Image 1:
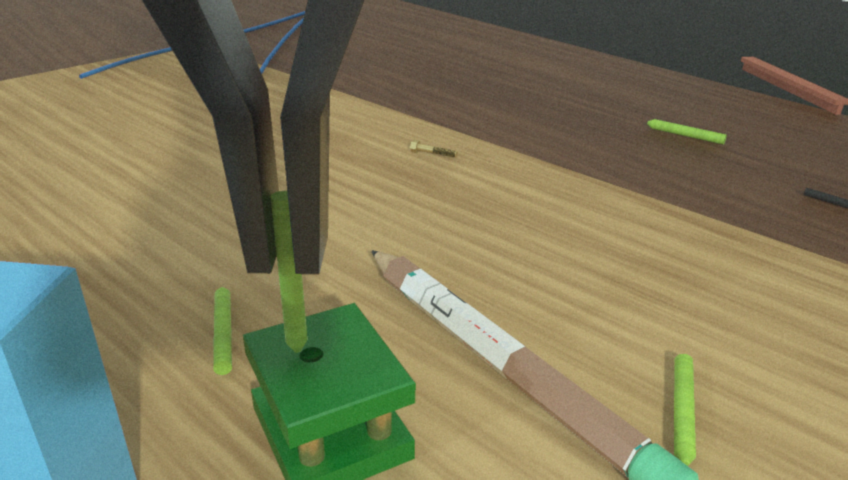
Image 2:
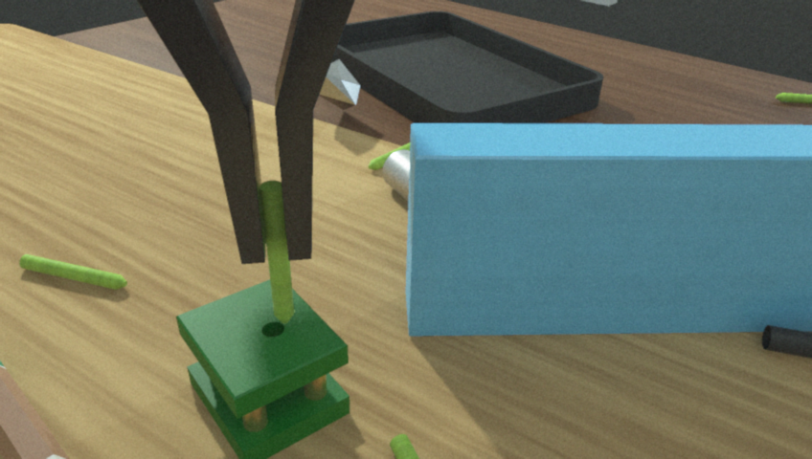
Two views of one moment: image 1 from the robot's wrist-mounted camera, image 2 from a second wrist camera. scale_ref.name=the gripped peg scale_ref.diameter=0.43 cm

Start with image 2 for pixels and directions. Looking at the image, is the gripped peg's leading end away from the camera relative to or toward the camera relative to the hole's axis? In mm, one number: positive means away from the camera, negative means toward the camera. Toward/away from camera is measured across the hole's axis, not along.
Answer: 0.3
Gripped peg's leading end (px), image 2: (284, 321)
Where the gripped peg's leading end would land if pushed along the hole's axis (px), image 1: (298, 356)
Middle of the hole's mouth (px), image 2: (273, 329)
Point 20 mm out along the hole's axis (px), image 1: (304, 272)
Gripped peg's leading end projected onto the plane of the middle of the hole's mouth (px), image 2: (285, 326)
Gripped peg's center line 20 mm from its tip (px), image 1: (289, 264)
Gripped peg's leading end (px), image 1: (297, 350)

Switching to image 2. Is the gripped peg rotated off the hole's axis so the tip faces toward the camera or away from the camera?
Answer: Away

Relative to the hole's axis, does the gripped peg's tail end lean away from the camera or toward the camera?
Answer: Toward

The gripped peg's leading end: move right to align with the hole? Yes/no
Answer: No

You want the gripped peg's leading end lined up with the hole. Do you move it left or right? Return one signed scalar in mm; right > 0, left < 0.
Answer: -2.7
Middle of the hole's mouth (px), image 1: (311, 354)
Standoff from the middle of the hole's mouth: 1.6 mm
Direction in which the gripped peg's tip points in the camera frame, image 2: [-0.03, 0.82, 0.58]
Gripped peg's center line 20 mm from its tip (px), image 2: (277, 247)
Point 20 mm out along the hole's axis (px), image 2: (264, 253)

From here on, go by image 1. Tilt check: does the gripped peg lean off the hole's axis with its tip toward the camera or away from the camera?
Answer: Toward

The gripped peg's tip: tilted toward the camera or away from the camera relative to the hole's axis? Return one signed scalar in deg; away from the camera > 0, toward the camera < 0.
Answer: -2
